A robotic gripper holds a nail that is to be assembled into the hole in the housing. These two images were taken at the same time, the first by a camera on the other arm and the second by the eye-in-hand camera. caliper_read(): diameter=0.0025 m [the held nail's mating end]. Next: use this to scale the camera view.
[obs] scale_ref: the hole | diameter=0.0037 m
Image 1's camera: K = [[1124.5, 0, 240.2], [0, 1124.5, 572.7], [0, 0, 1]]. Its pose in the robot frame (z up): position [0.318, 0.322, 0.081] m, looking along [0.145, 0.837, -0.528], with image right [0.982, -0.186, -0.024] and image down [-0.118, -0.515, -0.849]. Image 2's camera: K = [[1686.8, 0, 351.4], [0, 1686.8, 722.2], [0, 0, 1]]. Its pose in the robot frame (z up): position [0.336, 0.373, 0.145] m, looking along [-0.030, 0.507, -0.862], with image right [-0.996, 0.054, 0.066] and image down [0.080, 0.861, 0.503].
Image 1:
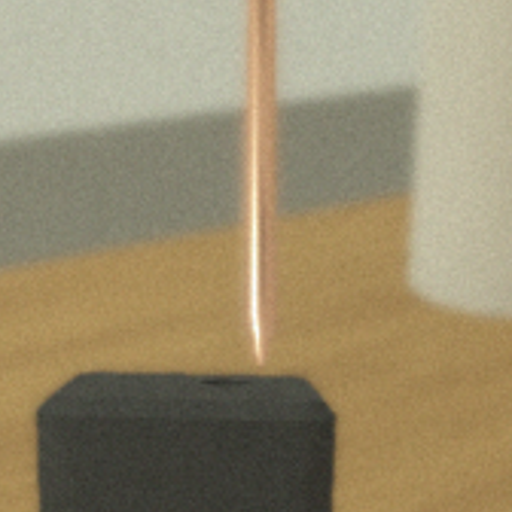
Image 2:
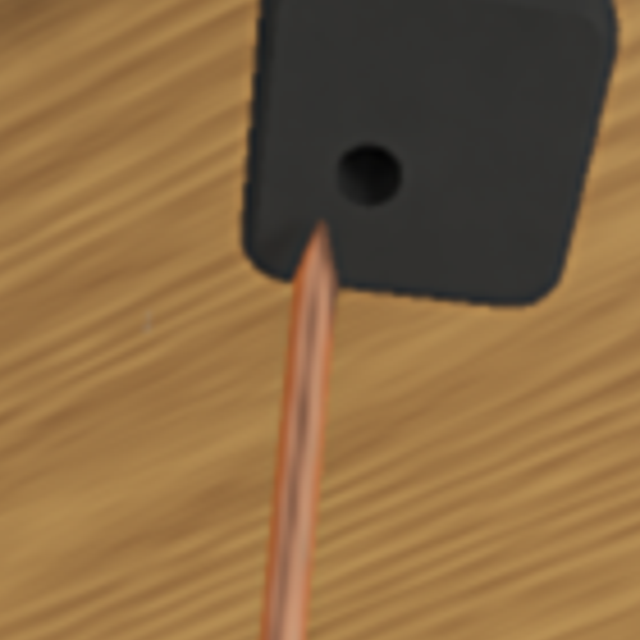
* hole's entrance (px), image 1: (228, 382)
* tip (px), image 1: (260, 366)
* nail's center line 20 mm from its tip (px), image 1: (261, 138)
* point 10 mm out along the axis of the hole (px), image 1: (231, 232)
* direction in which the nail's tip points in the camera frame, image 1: [-0.01, 0.94, -0.33]
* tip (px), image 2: (321, 221)
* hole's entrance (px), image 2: (368, 175)
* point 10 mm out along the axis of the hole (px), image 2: (366, 274)
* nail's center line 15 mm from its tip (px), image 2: (297, 482)
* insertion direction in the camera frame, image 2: [0.02, -0.72, 0.69]
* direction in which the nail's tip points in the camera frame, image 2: [0.08, -0.98, 0.16]
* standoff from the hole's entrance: 1 mm
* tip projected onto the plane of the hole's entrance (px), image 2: (322, 213)
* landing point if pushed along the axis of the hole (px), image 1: (260, 379)

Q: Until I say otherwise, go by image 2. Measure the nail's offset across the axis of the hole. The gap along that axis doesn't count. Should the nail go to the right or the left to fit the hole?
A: It should go to the right.

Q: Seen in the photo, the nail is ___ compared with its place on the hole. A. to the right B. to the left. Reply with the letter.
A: B

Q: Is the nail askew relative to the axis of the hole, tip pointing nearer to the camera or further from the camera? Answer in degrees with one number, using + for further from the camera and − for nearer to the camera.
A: -34.6

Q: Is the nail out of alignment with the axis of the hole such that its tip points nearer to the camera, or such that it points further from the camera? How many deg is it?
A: 34.6° nearer

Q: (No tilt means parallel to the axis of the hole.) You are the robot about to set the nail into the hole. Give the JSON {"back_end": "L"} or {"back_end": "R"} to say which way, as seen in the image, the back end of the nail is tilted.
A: {"back_end": "L"}

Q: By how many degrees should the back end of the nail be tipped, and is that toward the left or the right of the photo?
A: 2.5°, toward the right.

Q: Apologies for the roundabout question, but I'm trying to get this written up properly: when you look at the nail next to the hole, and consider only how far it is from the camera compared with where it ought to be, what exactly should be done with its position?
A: Move it closer to the camera

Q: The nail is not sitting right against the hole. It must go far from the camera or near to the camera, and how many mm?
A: Near to the camera, by 2 mm.

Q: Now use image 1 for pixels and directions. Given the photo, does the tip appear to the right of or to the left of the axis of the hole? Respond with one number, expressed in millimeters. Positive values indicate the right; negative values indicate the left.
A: +2
